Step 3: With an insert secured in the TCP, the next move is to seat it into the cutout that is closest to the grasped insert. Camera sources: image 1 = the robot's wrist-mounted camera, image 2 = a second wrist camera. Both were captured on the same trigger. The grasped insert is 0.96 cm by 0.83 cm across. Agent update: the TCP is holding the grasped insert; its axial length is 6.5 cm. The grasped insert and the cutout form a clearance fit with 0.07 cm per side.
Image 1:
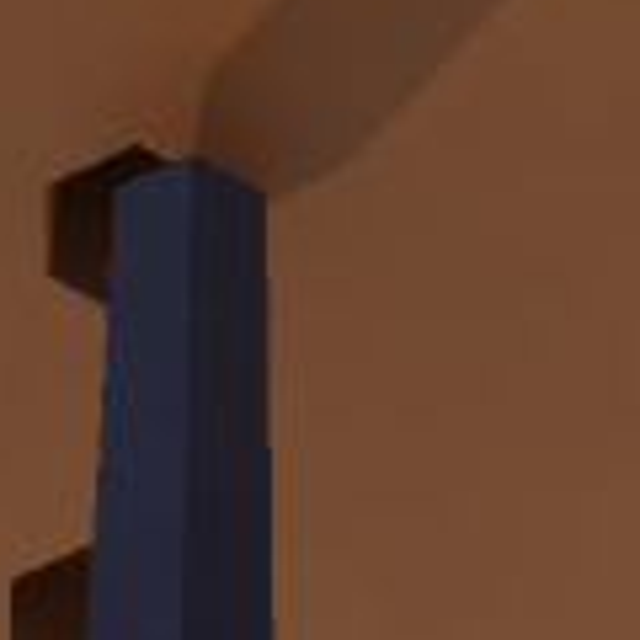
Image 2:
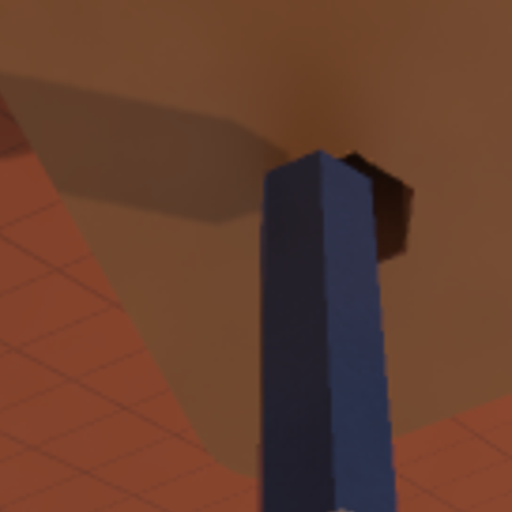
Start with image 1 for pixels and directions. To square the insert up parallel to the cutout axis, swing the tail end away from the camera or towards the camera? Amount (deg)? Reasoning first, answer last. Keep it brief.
Tip at (189, 228)
30 mm back along its center line: (181, 568)
If it were straight, that would be at (185, 546)
The difference has a component of 21.6 px away from the camera
At about 18.22 px/mm, that's 21.6 / 18.22 = 1.2 mm
Its tail end leans asin(1.2 / 30) = 2° that way, so its tip points towards the camera
Final answer: towards, 2°
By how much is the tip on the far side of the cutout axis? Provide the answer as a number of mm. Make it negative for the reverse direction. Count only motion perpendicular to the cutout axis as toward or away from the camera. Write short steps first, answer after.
Image 1: tip at (189, 228), cutout at (136, 233)
Image 2: tip at (315, 203), cutout at (347, 215)
Let g be the gap along the axis, d the offset away from image 1's camera, and s the offset to the right in image 1
s ≈ 3.0 mm
In image 1 it looks -0.4 mm out along the axis: 0.49 g + 0.87 d - 0.01 s = -0.4
In image 2 it looks -0.9 mm out along the axis: 0.5 g - 0.38 d - 0.78 s = -0.9
Solving: g = 1.8 mm, d = -1.4 mm
Final answer: -1.4
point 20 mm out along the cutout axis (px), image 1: (127, 430)
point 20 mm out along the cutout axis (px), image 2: (345, 358)
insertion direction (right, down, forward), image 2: [0.04, -0.34, 0.94]
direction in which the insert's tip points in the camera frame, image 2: [0.01, -0.33, 0.94]
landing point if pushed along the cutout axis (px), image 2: (315, 191)
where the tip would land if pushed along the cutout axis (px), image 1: (189, 213)
